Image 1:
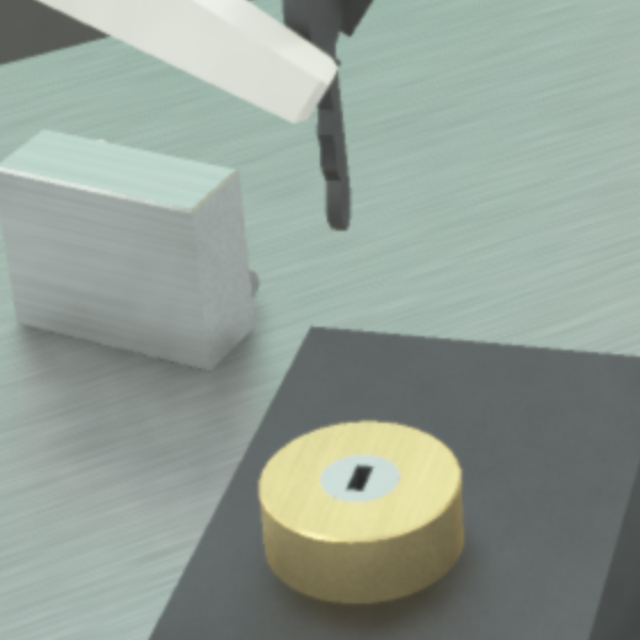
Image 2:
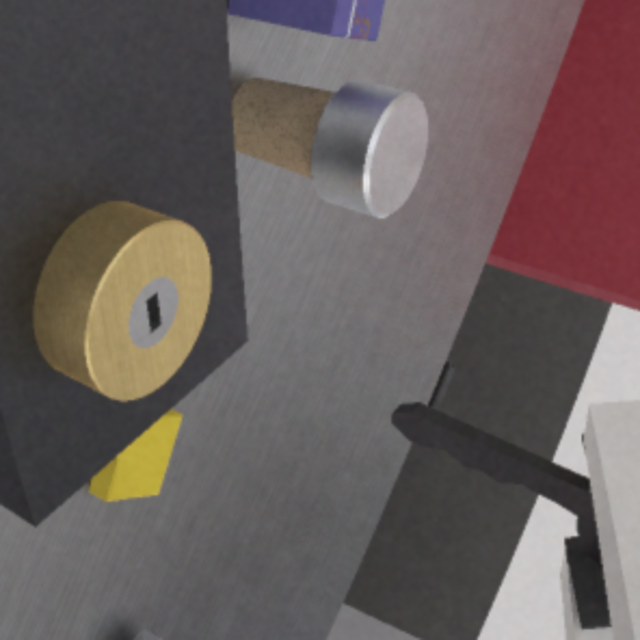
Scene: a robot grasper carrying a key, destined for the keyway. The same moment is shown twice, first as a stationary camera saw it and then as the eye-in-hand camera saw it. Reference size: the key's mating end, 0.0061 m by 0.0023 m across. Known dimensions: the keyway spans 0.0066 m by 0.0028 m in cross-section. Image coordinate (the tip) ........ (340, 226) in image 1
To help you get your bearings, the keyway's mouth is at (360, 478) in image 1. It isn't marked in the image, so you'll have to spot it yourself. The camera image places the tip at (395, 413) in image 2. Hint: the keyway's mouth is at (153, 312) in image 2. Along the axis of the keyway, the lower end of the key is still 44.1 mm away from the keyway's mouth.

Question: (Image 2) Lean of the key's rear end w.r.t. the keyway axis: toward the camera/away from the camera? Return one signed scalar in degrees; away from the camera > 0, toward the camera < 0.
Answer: 4

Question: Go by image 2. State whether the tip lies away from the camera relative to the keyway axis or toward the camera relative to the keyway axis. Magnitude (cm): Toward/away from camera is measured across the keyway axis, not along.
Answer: Away, 0.02 cm

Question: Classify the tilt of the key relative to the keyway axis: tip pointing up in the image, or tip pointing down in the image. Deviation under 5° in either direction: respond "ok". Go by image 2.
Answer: ok
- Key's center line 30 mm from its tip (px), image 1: (320, 43)
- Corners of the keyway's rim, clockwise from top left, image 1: (356, 464), (374, 466), (363, 491), (345, 490)
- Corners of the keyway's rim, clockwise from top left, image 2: (145, 300), (157, 291), (161, 324), (150, 333)
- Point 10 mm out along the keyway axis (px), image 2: (202, 333)
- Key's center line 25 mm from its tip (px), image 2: (557, 487)
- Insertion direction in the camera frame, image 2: [-0.85, -0.26, 0.46]
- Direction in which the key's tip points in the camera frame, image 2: [-0.84, -0.33, 0.42]
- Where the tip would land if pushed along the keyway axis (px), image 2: (154, 313)
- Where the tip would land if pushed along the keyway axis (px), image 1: (360, 478)

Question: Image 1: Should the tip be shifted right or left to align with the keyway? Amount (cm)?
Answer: 0.00 cm
